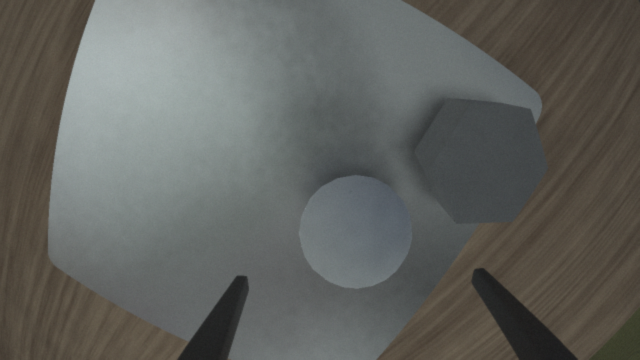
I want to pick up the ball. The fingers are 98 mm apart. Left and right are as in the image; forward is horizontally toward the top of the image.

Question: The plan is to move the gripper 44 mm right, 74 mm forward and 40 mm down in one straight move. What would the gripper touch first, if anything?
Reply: Nothing
